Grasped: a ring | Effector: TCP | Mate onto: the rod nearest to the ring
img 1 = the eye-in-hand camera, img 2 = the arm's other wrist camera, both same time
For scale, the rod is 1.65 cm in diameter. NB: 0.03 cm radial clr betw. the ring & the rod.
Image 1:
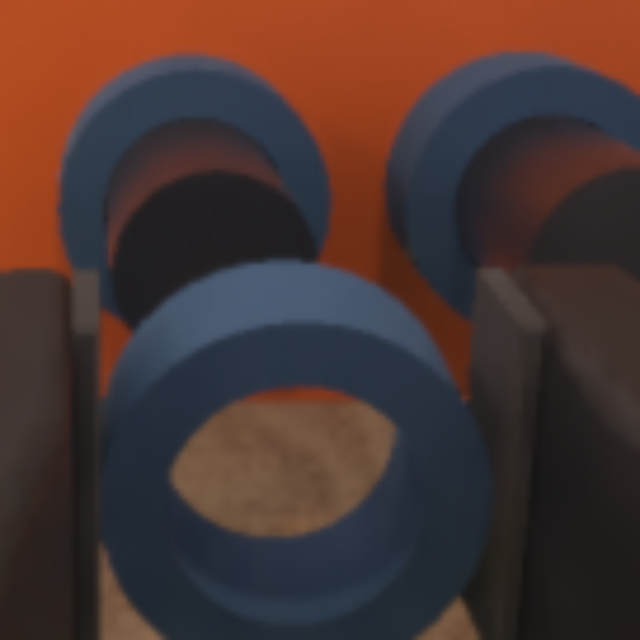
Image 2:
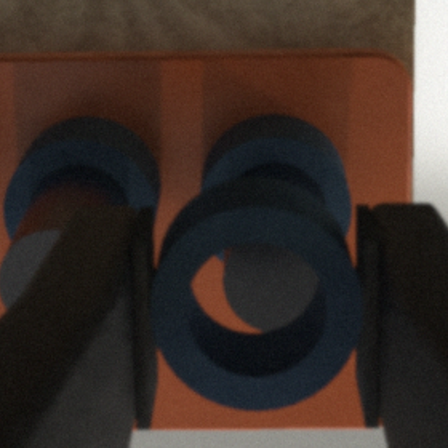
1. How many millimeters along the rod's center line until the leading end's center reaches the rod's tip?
15.5 mm
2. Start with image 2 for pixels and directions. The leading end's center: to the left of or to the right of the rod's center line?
Left
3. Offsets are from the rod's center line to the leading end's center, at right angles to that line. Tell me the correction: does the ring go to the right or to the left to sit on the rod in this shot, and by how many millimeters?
To the right, 3.4 millimeters
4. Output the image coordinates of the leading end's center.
[254, 271]
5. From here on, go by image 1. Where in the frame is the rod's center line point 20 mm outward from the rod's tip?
[234, 335]
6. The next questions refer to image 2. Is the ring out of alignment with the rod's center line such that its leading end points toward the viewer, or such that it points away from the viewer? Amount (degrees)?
Away, 4 deg
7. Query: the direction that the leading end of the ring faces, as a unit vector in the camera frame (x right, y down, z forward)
[0.01, -0.13, 0.99]
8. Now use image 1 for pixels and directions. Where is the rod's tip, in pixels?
[214, 273]
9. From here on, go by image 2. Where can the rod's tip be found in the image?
[279, 281]
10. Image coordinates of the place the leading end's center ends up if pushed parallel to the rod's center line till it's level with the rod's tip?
[253, 227]
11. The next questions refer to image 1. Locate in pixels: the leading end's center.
[276, 430]
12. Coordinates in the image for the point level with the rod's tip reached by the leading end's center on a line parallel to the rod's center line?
[257, 374]
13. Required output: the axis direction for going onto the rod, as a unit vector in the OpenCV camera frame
[0.02, -0.31, 0.95]
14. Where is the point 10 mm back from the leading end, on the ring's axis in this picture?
[289, 484]
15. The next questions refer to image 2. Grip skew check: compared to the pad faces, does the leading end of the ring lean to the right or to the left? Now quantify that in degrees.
Left, 1 deg
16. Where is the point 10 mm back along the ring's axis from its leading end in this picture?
[255, 298]
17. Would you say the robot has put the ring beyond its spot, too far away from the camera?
No
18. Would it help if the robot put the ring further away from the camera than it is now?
Yes
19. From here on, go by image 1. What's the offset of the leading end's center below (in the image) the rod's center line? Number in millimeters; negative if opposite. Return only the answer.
8.3
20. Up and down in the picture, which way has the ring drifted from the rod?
Down
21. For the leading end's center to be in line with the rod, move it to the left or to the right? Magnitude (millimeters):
Left, 3.7 mm
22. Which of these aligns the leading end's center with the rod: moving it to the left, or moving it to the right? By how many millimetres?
Left, 3.7 mm
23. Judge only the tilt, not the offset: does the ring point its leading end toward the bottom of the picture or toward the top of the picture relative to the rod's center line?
Up
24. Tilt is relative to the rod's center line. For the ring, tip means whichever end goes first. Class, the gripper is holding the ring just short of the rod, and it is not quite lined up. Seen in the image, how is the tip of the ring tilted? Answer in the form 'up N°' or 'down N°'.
up 4°
